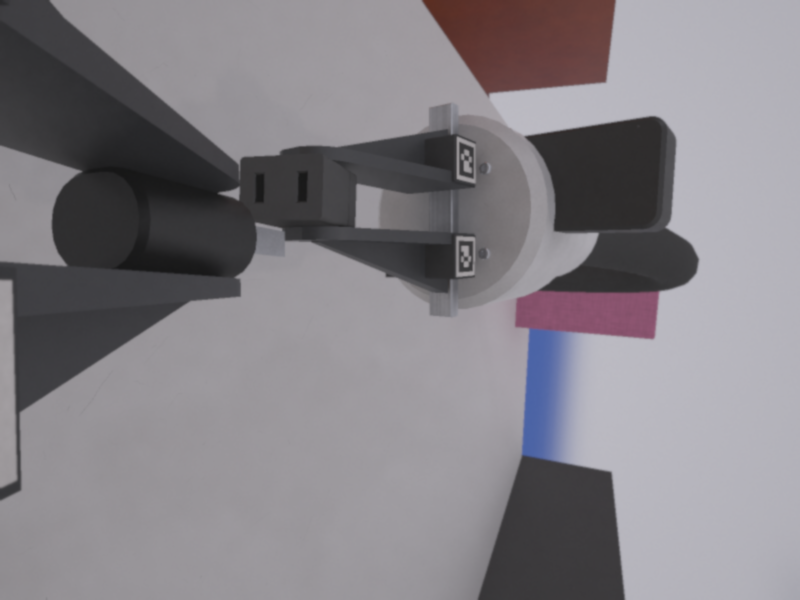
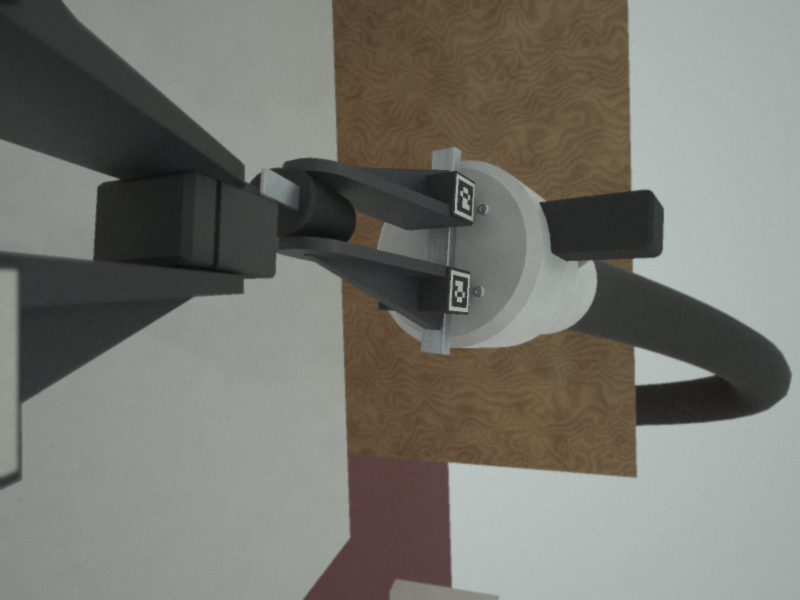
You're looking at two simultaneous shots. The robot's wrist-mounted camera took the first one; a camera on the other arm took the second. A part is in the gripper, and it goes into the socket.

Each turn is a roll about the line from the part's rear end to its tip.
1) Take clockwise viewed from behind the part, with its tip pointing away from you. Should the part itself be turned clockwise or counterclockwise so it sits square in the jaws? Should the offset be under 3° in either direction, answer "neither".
neither
